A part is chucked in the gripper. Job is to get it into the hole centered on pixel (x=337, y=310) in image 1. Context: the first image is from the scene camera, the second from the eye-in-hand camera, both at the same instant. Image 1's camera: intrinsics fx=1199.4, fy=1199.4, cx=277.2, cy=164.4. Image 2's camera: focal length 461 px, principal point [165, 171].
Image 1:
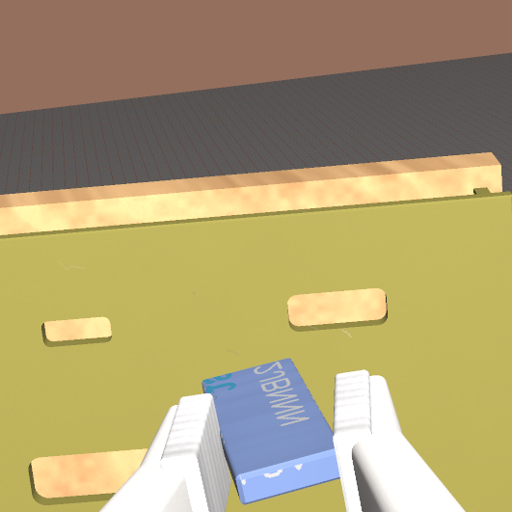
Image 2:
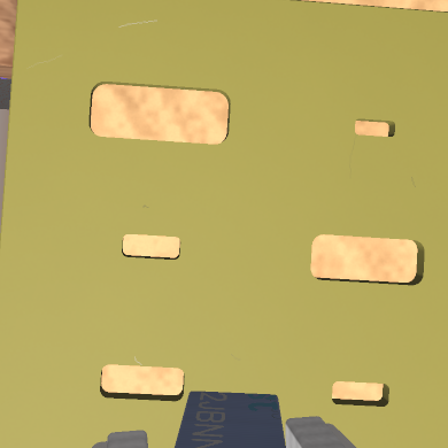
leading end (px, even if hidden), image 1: [248, 380]
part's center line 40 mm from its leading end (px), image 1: [292, 476]
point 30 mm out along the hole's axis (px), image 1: [345, 368]
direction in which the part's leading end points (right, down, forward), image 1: [-0.20, -0.22, 0.96]
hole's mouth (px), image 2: [142, 382]
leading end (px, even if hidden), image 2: [233, 404]
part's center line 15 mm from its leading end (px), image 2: [231, 445]
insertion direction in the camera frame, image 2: [-0.03, 0.02, 1.00]
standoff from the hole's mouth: 20.0 mm
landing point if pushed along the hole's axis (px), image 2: [218, 365]
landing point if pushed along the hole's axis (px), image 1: [250, 340]
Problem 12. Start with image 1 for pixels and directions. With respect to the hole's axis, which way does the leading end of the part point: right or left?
left
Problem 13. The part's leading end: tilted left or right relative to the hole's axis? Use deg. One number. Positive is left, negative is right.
12
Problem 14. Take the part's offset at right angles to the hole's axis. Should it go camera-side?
Yes.
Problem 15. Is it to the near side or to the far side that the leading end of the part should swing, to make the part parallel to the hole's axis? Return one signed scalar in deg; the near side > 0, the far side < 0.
1
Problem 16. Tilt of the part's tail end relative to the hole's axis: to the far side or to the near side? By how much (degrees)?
near side, 1°
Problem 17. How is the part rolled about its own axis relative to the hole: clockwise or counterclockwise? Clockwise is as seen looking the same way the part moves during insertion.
counterclockwise
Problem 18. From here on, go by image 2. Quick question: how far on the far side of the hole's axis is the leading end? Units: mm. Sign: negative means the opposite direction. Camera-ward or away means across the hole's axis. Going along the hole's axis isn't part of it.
-1.0
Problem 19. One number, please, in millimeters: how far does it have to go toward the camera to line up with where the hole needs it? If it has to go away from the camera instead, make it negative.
-1.0 mm
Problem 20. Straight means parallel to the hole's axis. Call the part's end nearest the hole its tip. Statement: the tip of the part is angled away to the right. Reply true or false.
true
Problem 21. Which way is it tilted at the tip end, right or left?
right
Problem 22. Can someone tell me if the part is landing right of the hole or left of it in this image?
It's landing right of it.
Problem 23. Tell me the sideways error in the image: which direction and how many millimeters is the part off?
Right, 19.2 mm
